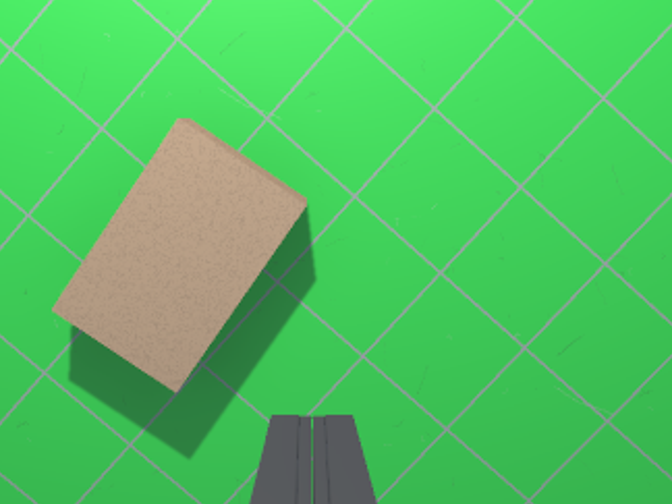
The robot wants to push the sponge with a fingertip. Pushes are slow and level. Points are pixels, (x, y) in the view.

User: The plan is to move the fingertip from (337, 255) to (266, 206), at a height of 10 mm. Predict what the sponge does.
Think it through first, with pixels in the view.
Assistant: In the view, it goes mostly left.
The center of mass is at (183, 252).
The push's line passes above the center of mass.
Pushing left, above the center of mass, turns it counterclockwise.
Answer: It slides, and turns counterclockwise by about 20° (seen from above).
